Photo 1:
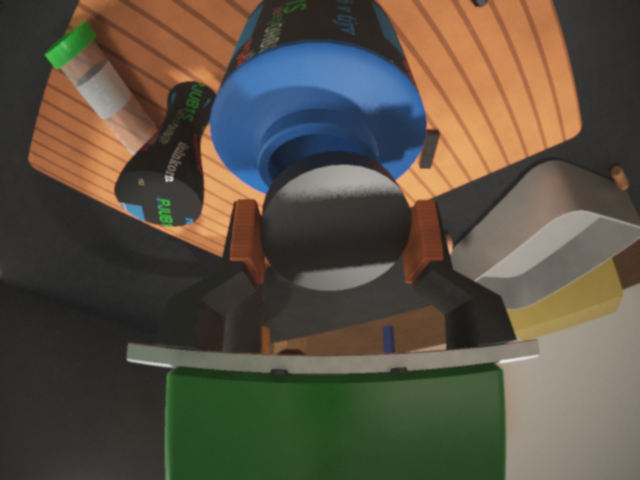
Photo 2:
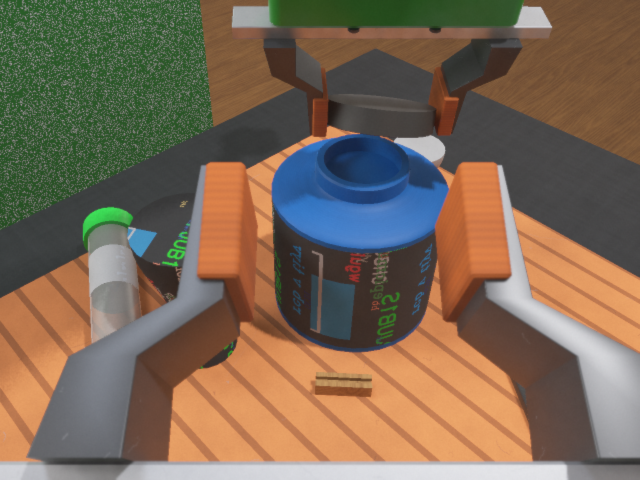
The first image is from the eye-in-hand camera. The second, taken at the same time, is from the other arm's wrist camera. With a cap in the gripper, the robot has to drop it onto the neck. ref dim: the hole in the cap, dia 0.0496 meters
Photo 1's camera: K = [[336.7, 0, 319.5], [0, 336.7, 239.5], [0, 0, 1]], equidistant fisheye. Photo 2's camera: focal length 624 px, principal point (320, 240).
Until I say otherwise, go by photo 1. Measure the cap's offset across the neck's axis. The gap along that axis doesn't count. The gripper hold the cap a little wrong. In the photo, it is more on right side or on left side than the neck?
Right side

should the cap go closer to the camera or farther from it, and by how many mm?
closer to the camera, 2.1 mm

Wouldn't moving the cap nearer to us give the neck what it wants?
Yes

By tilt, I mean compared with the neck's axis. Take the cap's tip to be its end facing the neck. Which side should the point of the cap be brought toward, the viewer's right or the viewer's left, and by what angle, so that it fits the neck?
The viewer's right, 6°

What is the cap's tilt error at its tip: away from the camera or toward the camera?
The tip is off by 23° away from the camera.

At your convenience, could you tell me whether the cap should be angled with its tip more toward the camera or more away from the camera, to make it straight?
Toward

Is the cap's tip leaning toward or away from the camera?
It's leaning away from the camera.
